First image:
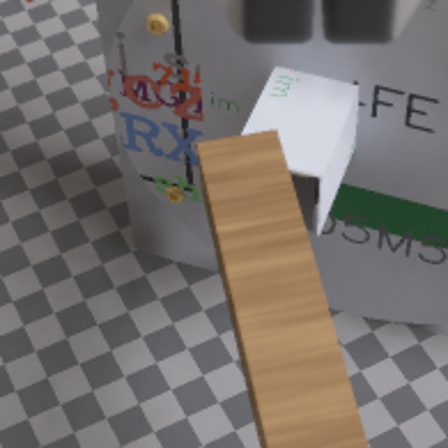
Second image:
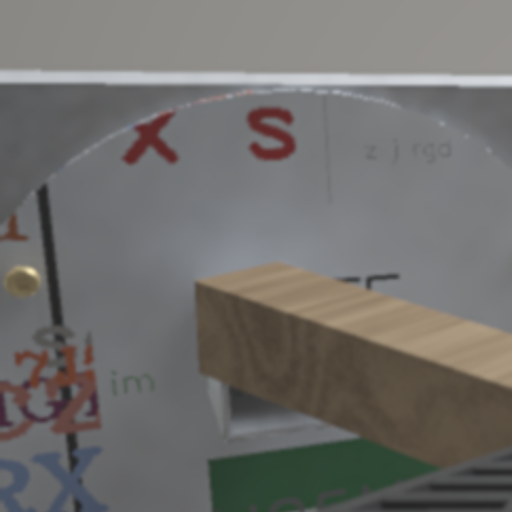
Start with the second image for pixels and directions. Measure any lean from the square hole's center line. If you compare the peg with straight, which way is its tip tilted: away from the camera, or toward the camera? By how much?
Toward the camera, 17 degrees
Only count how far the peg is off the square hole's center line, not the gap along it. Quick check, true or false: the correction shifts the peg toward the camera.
False
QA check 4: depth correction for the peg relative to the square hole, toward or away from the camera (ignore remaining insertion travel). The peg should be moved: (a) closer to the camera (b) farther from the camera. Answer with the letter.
b
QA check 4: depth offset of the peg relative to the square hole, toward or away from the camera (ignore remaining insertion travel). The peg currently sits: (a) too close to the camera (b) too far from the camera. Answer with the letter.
a
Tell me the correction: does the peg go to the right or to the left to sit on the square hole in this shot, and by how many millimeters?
To the right, 1.2 millimeters
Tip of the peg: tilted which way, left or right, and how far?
28° to the left
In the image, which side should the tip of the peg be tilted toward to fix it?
Right
